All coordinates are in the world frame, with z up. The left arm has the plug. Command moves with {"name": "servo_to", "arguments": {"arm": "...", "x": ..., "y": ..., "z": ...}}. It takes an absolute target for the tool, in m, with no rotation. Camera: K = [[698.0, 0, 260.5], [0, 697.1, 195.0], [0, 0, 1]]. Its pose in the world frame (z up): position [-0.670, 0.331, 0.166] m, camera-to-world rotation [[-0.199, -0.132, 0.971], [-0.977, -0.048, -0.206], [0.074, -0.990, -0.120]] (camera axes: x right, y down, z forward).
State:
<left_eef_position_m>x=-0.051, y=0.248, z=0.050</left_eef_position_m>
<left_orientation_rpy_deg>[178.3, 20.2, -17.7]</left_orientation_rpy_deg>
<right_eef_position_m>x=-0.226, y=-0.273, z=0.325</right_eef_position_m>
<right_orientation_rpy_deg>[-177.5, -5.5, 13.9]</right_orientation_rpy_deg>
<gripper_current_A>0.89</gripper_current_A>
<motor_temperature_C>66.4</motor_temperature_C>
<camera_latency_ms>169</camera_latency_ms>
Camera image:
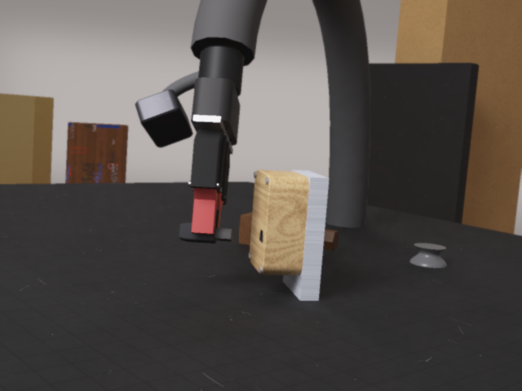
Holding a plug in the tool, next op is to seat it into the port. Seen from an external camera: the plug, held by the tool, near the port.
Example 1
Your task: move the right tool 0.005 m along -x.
{"name": "servo_to", "arguments": {"arm": "right", "x": -0.231, "y": -0.273, "z": 0.325}}

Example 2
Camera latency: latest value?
169 ms
